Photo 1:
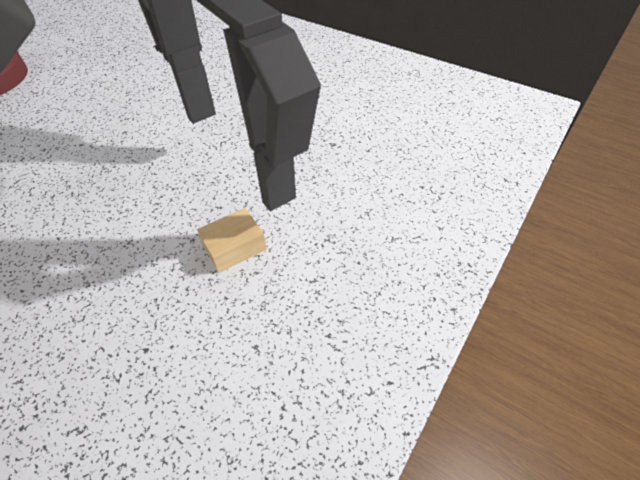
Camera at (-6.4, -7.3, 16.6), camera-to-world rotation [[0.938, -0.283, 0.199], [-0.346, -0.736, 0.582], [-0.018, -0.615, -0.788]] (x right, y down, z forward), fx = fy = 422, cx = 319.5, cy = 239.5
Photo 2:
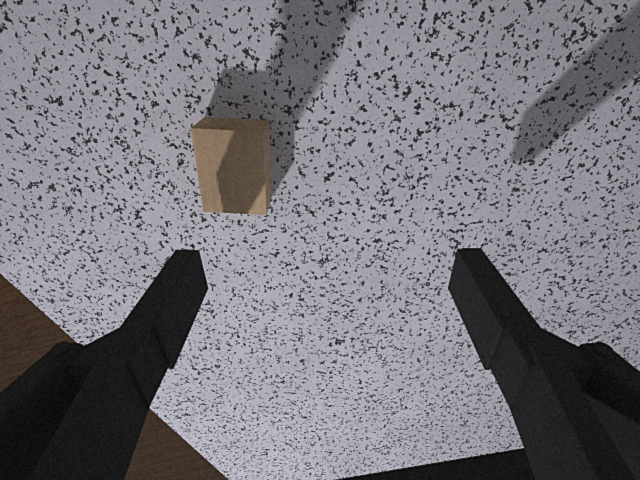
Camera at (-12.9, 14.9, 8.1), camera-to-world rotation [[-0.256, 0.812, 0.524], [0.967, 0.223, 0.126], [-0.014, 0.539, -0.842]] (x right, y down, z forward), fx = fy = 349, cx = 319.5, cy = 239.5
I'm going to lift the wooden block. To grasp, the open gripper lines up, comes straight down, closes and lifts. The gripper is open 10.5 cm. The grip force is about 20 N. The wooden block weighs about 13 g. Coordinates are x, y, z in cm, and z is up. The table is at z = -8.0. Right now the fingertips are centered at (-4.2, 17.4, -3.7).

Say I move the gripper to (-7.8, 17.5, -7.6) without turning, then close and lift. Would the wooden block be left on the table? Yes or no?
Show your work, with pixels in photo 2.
Open fingertips: (237, 161) and (463, 159)
Their height above the table: 0.4 cm
Way in: a finger hits the wooden block at (230, 194).
Answer: Yes

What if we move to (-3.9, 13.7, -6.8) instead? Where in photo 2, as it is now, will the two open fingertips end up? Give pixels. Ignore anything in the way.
(146, 220) and (361, 219)

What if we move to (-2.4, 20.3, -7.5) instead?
(274, 264) and (465, 263)

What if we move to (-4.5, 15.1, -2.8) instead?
(139, 265) and (408, 264)

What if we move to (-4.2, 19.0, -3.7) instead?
(242, 277) and (486, 276)

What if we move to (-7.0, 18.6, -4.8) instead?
(246, 208) and (502, 206)

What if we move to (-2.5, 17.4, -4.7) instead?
(207, 284) and (429, 284)

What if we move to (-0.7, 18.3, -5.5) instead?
(225, 303) and (426, 303)
